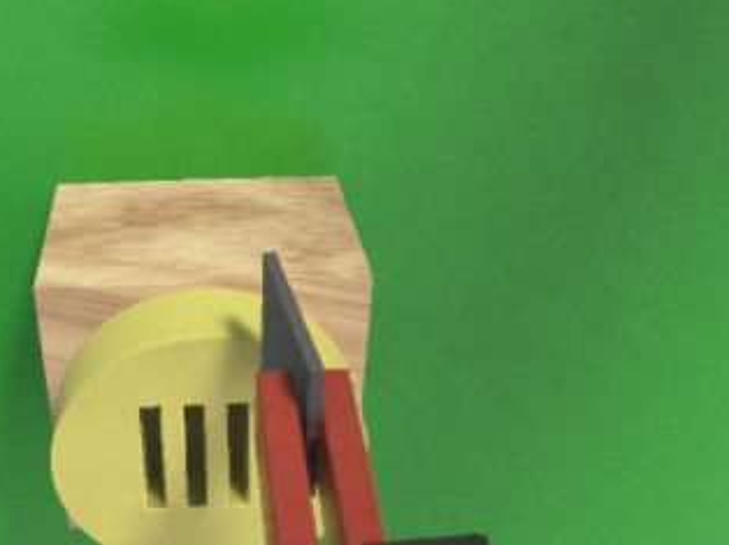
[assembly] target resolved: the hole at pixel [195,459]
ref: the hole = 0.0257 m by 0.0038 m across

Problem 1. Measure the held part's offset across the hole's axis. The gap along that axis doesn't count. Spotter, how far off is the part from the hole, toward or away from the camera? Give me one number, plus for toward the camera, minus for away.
+31.8 mm
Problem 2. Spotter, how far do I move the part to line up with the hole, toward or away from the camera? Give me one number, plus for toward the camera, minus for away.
-31.8 mm
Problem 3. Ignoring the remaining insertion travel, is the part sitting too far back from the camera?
No.
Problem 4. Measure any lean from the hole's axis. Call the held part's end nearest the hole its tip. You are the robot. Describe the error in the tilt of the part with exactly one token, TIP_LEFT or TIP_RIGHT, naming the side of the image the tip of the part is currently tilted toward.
TIP_LEFT
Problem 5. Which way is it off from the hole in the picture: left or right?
Right
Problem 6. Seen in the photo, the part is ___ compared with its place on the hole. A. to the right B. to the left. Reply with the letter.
A
